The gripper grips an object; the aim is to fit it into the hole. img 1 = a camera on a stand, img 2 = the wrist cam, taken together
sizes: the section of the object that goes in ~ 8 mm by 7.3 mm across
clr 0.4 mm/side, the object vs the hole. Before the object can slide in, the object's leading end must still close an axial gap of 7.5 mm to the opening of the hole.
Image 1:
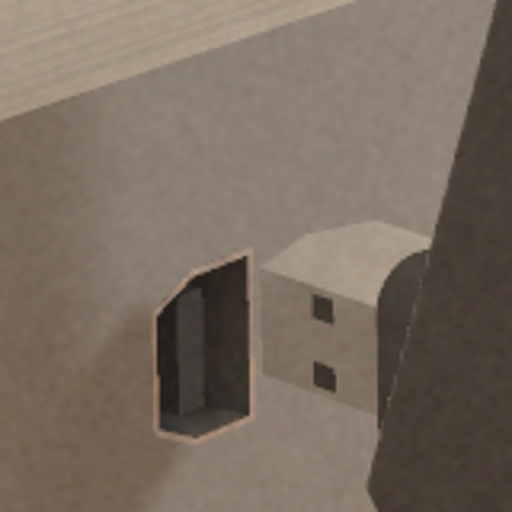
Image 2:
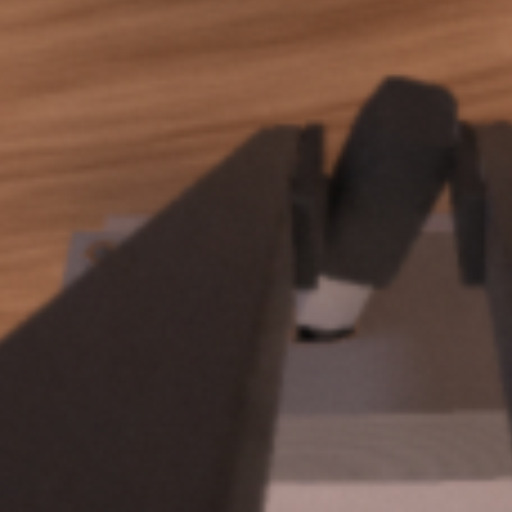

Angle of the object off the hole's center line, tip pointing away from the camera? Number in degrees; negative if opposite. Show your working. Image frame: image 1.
If it were straight, the object would be seen about 56° from end-on
It's seen about 38° from end-on
Its rear end leans 56 - 38 = 18° towards the camera, so its tip points away from the camera
Final answer: 18
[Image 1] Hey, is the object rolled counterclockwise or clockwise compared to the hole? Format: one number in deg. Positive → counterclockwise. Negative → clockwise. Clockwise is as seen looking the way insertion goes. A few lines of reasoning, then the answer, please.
Across its tip, its midline runs from [314, 231] to [318, 382]
Matched to the hole, that would run from [314, 231] to [318, 382]
So it's rolled about 0°
Final answer: 0
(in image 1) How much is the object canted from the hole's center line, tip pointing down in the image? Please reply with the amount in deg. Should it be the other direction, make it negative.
-5
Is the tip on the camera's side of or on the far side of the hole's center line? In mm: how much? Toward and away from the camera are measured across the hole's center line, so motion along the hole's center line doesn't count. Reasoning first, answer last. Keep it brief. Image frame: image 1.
Image 1: tip at [316, 307], hole at [203, 353]
Image 2: tip at [323, 305], hole at [324, 317]
Let g be the gap along the axis, d the offset away from image 1's camera, and s the offset downward in image 1
s ≈ -3.5 mm
In image 1 it looks 5.2 mm out along the axis: 0.82 g + 0.57 d = 5.2
In image 2 it looks 0.0 mm across the axis (right is positive): -0.91 d + 0.42 s = 0.0
Solving: g = 7.5 mm, d = -1.6 mm
Final answer: Camera's side, 1.6 mm
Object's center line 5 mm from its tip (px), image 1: [374, 327]
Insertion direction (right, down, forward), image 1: [-0.81, -0.12, 0.57]
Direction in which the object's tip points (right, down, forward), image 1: [-0.58, -0.16, 0.80]
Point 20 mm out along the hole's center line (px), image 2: [316, 218]
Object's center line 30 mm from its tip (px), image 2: [399, 152]
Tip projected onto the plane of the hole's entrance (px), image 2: [326, 339]
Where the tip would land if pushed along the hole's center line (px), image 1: [198, 284]
